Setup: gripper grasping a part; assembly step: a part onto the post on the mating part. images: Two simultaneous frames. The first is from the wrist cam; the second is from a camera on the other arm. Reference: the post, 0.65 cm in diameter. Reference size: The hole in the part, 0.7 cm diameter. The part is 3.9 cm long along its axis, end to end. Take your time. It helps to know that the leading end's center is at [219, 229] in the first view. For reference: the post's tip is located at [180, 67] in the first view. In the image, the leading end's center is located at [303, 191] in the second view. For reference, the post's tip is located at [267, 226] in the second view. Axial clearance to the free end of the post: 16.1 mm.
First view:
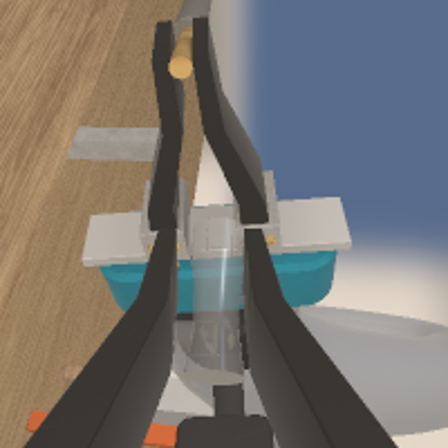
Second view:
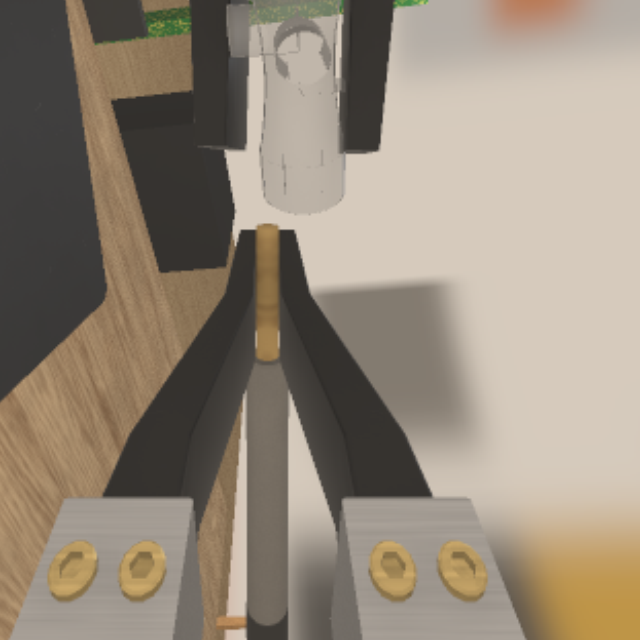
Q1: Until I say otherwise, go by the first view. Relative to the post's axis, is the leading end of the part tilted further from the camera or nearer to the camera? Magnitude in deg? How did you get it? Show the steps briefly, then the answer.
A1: If it were straight, the part would be seen about 35° from end-on
It's seen about 61° from end-on
Its tail end leans 61 - 35 = 26° further from the camera, so its leading end points nearer to the camera
Final answer: 26° nearer
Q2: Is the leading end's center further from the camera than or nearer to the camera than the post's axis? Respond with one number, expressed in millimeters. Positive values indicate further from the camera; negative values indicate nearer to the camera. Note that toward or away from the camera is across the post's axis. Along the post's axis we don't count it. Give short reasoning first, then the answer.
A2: The first view: leading end at [219, 229], post at [180, 67]
The second view: leading end at [303, 191], post at [267, 226]
Let g be the gap along the axis, d the offset away from the first view's camera, and s the offset to the right in the first view
s ≈ 15.0 mm
In the first view it looks 40.9 mm out along the axis: 0.29 g + 0.94 d - 0.18 s = 40.9
In the second view it looks 6.5 mm out along the axis: 0.98 g - 0.21 d - 0.04 s = 6.5
Solving: g = 16.1 mm, d = 41.4 mm
Final answer: +41.4
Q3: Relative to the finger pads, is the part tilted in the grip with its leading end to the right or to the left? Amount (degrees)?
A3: 3° right
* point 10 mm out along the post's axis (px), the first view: [177, 78]
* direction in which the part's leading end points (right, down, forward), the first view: [0.06, -0.80, 0.60]
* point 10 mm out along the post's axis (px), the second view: [267, 191]
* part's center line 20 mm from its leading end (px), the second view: [299, 89]
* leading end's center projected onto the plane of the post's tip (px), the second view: [303, 275]
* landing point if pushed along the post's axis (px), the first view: [219, 199]
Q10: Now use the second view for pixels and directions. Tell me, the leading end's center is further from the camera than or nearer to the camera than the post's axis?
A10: nearer
